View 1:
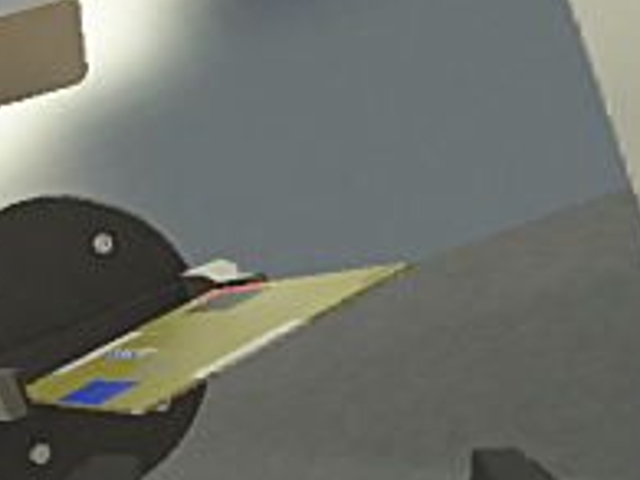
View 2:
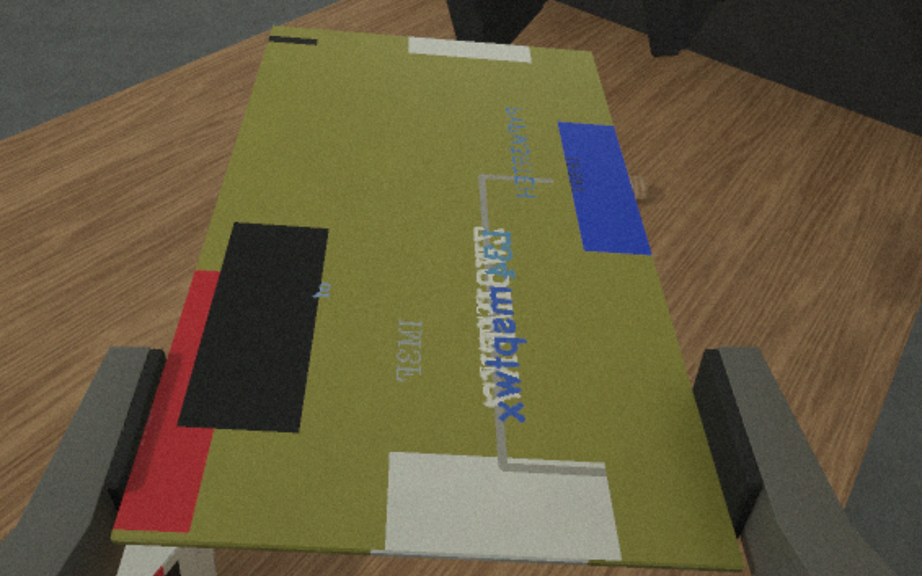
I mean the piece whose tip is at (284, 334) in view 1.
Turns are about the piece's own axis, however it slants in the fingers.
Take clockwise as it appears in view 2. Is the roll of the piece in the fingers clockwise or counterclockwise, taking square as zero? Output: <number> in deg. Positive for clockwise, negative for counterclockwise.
5
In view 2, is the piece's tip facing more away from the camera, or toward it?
away
